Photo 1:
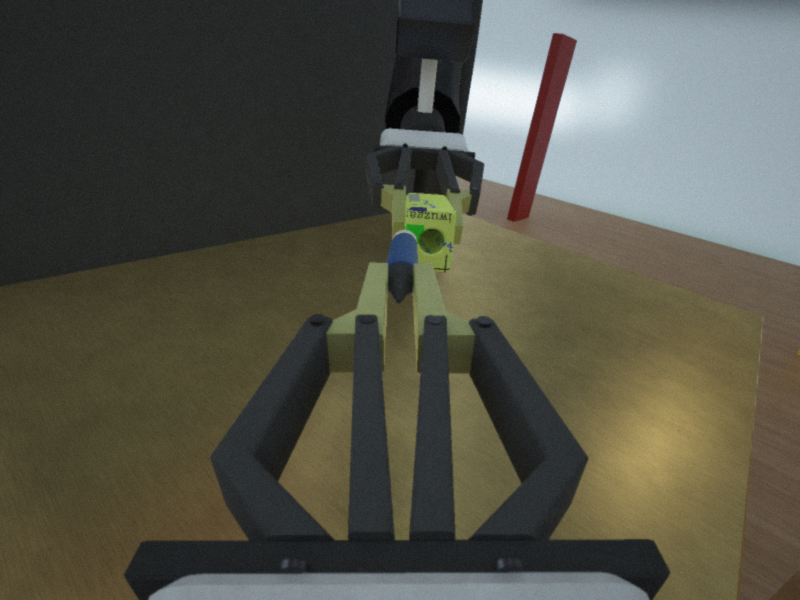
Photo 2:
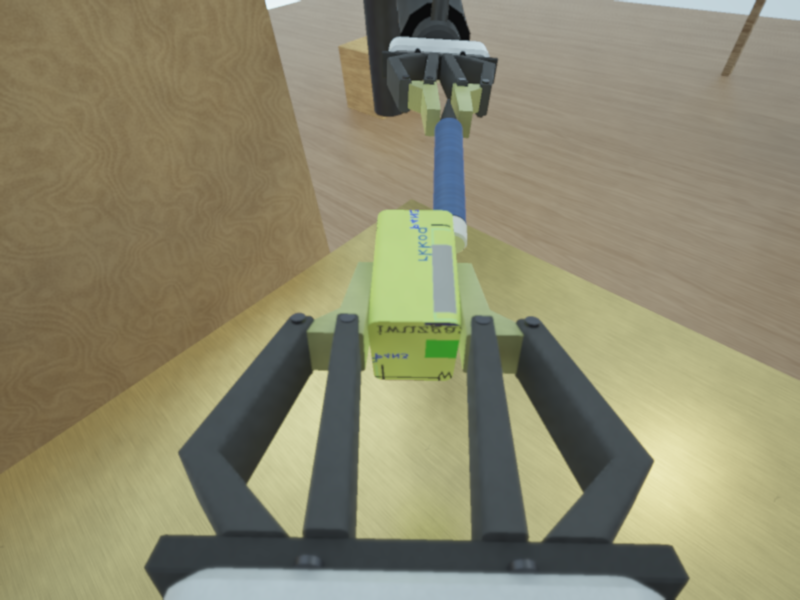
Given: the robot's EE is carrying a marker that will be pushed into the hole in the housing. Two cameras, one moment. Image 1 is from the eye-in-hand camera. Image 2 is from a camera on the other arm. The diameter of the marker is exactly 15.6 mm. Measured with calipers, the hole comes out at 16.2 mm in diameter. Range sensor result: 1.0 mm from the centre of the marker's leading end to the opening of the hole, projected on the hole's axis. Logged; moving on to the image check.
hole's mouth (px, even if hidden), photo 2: [411, 244]
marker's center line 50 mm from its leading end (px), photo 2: [448, 171]
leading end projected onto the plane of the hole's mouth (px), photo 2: [449, 246]

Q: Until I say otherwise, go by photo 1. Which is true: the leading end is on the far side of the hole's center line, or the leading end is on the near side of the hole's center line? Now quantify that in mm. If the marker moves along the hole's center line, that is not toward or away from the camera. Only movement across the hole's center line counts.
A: near side, 2.9 mm

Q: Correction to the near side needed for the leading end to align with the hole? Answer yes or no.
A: no
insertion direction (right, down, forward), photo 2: [-0.02, 0.78, -0.62]
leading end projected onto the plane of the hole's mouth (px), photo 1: [404, 241]
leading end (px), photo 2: [449, 245]

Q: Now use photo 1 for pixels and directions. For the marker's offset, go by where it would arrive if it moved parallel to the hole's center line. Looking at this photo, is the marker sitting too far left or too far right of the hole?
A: It's sitting too far left.
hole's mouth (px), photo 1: [431, 241]
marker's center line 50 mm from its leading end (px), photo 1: [402, 260]
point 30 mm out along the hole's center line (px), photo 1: [435, 256]
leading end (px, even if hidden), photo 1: [404, 242]

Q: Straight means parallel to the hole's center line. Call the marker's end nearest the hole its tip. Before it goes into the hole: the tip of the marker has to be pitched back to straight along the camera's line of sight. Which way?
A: Toward the lens
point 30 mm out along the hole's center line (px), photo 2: [412, 201]

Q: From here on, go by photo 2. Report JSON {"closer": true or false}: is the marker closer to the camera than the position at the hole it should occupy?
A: {"closer": false}

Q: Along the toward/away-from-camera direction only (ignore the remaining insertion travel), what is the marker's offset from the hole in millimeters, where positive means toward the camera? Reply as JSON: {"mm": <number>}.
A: {"mm": -2.1}
